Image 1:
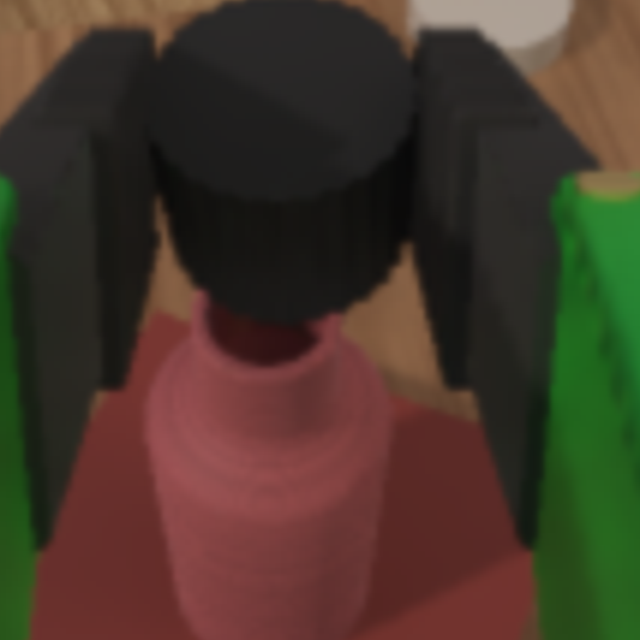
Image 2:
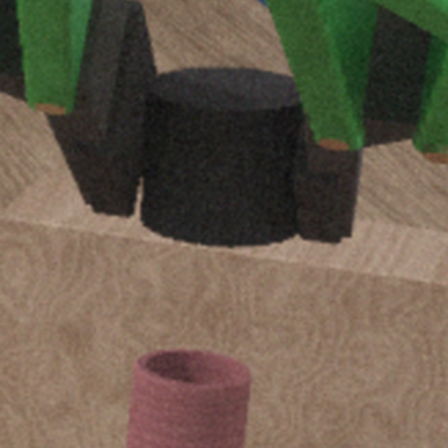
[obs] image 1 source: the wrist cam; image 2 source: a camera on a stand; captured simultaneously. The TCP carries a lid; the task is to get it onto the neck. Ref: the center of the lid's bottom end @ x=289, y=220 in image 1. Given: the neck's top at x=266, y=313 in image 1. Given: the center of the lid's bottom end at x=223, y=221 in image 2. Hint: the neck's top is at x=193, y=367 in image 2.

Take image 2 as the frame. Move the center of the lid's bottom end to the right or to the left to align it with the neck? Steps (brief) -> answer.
Leading end at x=223, y=221, neck at x=193, y=367
Gap along the axis ≈ 27.1 mm
Pushed straight on, it lands at x=206, y=378
Its miss has a component of 14.3 px to the right
Scale that way ≈ 6.05 px/mm
Offset = 14.3 / 6.05 = 2.4 mm
Final answer: Left
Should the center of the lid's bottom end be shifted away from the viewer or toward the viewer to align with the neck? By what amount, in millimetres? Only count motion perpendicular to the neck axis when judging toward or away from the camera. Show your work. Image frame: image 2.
Image 2: leading end at x=223, y=221, neck at x=193, y=367
Image 1: leading end at x=289, y=220, neck at x=266, y=313
Let g be the gap along the axis, d the offset away from image 2's camera, and s the offset to the right in image 2
s ≈ 2.4 mm
In image 2 it looks 24.0 mm out along the axis: 0.95 g + 0.32 d = 24.0
In image 1 it looks 10.4 mm out along the axis: 0.54 g + 0.84 d + 0.07 s = 10.4
Solving: g = 27.0 mm, d = -5.2 mm
Final answer: Away, 5.2 mm
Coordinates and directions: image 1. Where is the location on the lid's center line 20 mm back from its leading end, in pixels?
x=280, y=106
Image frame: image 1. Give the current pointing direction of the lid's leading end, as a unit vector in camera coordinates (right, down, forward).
[0.05, 0.67, 0.74]
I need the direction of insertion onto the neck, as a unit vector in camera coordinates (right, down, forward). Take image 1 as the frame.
[0.00, 0.70, 0.71]
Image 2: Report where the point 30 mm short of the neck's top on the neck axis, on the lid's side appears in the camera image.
x=211, y=195
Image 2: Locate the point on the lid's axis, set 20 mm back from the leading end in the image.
x=229, y=104
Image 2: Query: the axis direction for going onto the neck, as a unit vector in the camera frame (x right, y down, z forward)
[-0.11, 0.97, 0.20]
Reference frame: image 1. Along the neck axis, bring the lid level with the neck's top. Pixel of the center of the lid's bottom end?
x=289, y=346
